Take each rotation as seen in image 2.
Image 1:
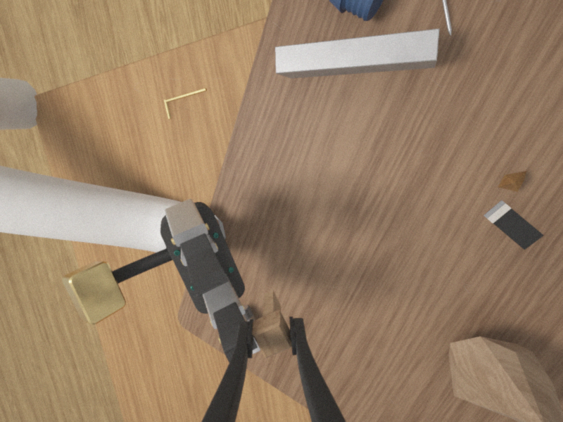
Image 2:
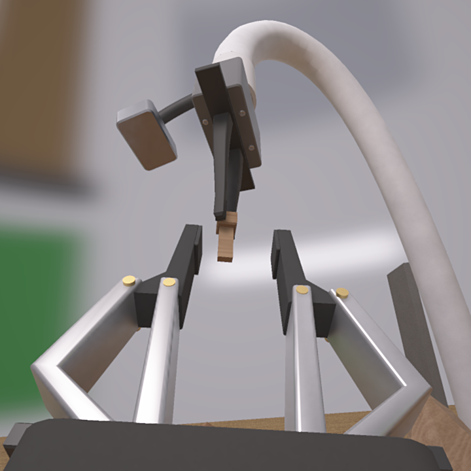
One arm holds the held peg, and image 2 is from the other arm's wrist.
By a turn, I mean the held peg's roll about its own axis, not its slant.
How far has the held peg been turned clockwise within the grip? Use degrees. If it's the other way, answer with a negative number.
22
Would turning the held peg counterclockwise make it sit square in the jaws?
yes
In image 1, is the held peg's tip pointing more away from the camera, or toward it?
away
